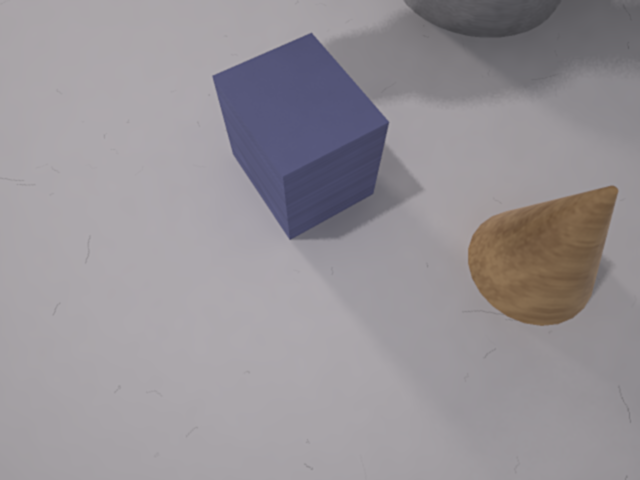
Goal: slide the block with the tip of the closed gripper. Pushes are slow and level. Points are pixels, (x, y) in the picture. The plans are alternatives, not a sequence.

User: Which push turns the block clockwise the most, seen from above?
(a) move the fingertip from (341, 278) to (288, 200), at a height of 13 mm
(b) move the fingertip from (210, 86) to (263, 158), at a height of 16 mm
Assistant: (a)

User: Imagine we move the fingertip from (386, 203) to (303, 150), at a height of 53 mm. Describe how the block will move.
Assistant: It slides, and turns clockwise by about 15° (seen from above).

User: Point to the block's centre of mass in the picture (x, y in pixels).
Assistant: (300, 140)

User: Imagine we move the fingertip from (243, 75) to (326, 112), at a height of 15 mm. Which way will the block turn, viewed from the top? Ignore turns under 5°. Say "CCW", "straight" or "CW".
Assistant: CW
